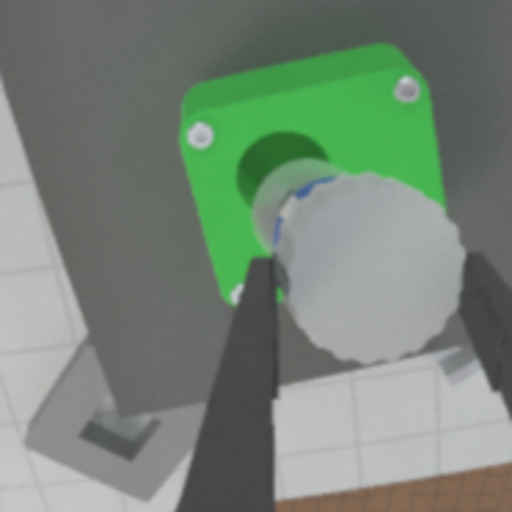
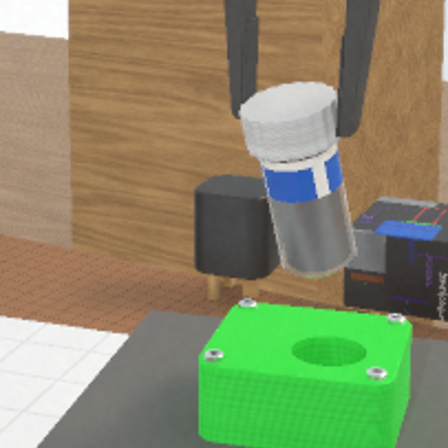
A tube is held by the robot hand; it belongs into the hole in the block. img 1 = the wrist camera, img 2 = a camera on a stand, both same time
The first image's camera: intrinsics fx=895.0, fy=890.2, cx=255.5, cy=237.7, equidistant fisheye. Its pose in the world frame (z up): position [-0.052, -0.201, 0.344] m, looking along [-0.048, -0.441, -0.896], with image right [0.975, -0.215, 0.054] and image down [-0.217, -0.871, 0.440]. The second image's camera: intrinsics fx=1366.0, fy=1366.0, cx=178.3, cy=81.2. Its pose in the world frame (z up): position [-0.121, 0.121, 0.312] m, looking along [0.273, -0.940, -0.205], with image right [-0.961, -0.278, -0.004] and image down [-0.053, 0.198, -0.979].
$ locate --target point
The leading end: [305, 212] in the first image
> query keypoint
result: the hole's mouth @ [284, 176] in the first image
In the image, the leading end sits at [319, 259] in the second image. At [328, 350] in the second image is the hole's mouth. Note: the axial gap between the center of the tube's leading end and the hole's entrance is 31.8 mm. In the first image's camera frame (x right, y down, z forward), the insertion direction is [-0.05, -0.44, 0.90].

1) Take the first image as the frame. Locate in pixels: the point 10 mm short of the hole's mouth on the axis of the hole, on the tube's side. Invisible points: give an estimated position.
[287, 192]
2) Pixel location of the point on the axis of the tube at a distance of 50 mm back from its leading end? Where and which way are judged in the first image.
[370, 268]
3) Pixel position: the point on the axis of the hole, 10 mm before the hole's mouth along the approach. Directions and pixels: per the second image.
[329, 321]
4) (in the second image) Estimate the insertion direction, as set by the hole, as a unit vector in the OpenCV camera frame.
[0.00, 0.98, 0.20]
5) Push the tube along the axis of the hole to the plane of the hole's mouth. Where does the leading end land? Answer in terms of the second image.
[317, 354]
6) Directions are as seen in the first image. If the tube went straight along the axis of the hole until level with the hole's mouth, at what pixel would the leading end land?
[292, 160]
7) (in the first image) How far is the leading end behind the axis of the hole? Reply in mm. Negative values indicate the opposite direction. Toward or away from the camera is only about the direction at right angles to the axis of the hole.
-4
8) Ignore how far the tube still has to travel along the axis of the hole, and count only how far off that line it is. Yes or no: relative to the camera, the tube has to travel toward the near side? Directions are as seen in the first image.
No
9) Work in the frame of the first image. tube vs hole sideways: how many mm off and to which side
3 mm, right
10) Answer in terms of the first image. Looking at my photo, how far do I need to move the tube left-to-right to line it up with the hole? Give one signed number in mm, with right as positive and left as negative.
-3 mm
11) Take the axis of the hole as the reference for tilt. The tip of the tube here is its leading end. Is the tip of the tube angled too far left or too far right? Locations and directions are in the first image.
Too far left
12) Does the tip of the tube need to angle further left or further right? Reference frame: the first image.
Further right
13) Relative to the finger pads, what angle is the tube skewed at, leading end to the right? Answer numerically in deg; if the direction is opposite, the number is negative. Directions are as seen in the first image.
-10
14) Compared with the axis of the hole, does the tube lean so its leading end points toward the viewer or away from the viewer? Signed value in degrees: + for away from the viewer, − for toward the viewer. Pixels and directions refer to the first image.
12
